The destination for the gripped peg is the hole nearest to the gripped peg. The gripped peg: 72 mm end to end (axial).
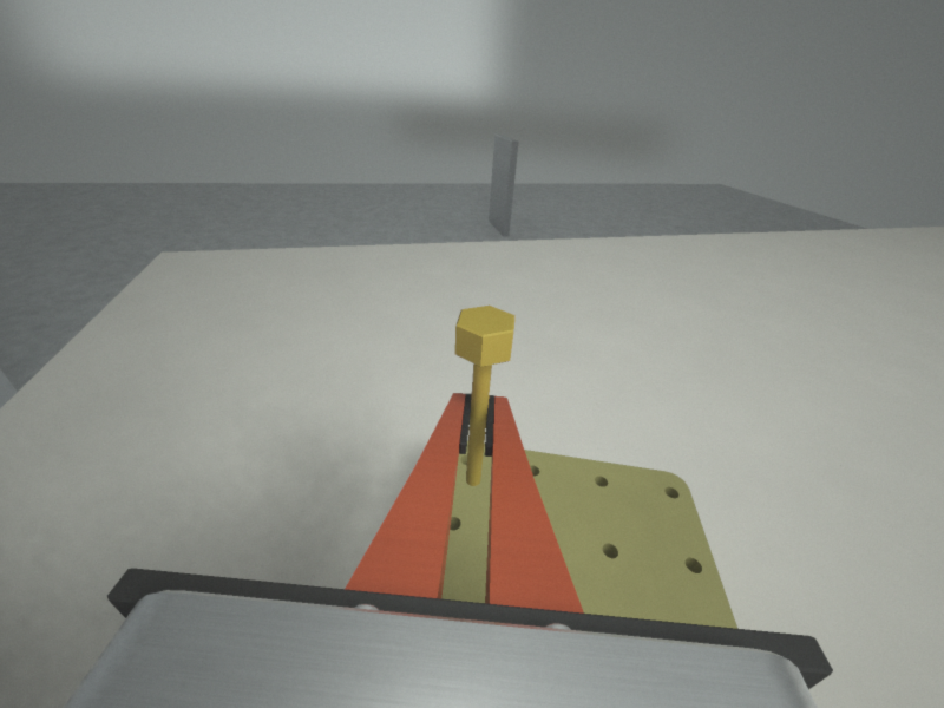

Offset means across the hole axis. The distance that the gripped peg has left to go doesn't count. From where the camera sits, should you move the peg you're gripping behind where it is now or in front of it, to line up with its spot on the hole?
Behind
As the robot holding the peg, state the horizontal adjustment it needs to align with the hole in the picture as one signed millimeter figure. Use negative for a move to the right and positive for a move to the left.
+7.1 mm
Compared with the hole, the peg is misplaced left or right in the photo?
Right
